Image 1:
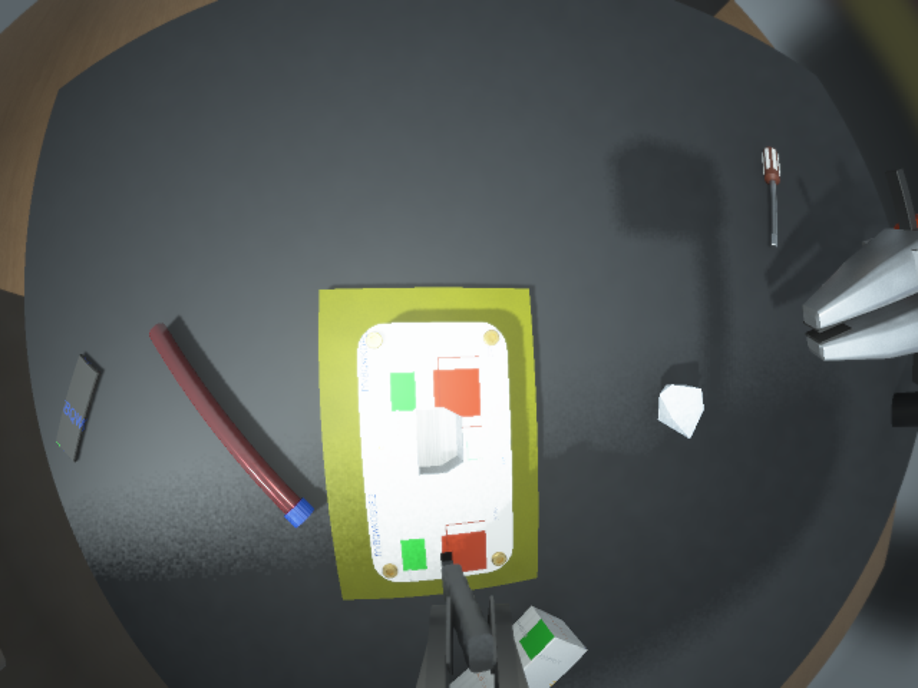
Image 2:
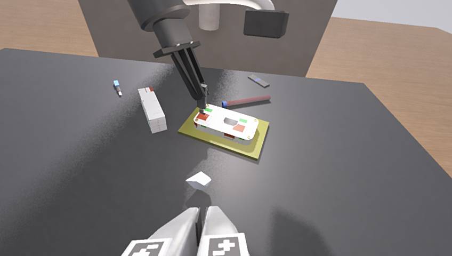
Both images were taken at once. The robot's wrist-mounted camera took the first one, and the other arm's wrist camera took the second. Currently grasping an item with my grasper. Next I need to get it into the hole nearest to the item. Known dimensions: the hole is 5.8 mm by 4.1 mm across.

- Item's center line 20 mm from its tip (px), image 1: [458, 596]
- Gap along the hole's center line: 0.2 mm
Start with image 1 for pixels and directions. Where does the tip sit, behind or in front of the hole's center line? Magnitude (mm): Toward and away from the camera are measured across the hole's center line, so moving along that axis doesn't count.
3.3 mm behind
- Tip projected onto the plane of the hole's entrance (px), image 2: [201, 112]
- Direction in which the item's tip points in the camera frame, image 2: [-0.08, 0.71, 0.70]
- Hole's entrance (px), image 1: [446, 559]
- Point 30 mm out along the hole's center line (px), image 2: [203, 97]
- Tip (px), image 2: [201, 112]
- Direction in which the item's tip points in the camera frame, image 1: [-0.20, 0.10, 0.98]
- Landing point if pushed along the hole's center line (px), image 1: [446, 567]
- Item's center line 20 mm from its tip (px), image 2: [201, 102]
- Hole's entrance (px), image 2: [203, 113]
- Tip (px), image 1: [447, 567]
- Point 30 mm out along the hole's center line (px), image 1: [464, 605]
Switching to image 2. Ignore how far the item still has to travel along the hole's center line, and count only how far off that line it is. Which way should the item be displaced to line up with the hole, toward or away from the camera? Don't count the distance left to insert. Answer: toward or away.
toward
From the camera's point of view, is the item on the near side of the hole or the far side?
The far side.
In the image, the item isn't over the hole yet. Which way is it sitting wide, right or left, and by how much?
Left, 3.0 mm
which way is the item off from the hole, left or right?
left
